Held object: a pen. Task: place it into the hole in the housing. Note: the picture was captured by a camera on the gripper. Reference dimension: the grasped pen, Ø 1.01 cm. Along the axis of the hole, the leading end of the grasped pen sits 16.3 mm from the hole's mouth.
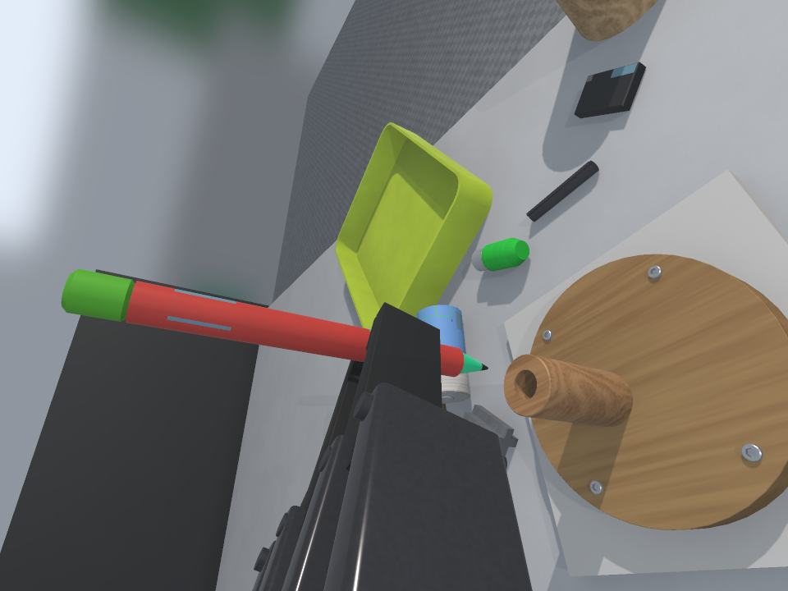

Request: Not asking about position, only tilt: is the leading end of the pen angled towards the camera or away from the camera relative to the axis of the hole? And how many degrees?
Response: 0 deg
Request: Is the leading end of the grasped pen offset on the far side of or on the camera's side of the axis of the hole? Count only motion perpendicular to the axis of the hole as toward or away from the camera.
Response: Far side
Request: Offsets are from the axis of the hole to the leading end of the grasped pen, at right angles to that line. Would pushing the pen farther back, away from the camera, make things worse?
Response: Yes
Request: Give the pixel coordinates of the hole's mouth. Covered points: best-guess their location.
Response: (525, 384)
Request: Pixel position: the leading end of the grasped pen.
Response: (487, 368)
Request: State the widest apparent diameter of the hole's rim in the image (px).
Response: 30 px
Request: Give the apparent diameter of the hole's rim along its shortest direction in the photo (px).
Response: 23 px
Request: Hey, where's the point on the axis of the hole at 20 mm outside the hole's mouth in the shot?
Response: (483, 377)
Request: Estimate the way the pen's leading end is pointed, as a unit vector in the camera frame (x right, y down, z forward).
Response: [0.86, 0.22, 0.45]
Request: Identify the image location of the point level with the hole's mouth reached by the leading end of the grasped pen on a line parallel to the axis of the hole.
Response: (520, 374)
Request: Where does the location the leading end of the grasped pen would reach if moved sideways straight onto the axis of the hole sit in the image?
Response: (491, 378)
